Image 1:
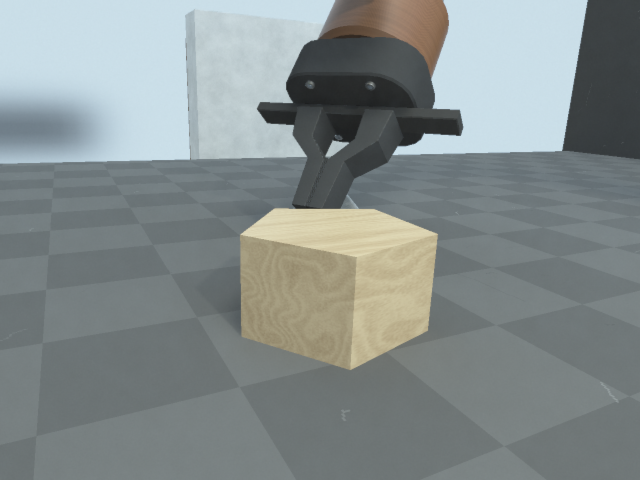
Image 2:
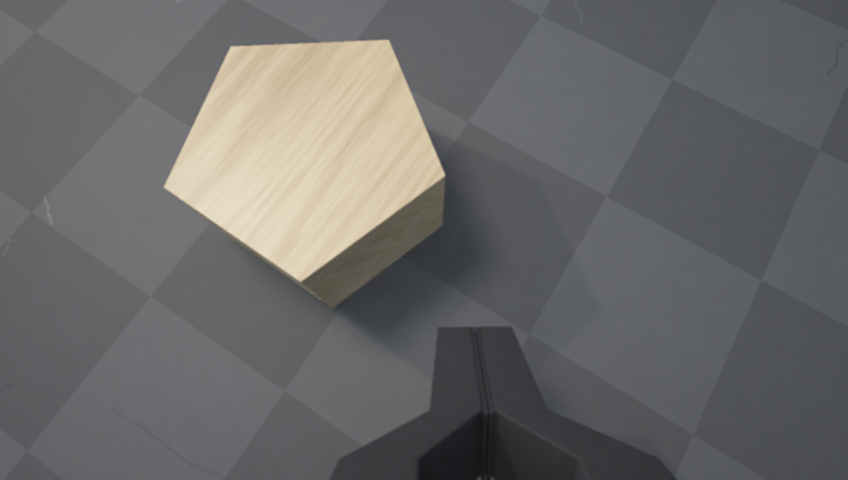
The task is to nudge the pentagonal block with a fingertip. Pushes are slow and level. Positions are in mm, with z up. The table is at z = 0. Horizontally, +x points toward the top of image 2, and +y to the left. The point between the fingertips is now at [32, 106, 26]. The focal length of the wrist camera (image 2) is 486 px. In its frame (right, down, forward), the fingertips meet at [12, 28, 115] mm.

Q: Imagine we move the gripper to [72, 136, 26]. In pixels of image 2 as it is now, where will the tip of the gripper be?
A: [352, 202]

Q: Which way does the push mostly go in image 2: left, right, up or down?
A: up

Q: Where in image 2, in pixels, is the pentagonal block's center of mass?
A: [322, 172]

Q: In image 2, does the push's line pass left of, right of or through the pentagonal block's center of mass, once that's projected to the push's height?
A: Through it

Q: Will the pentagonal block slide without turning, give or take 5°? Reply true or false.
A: true
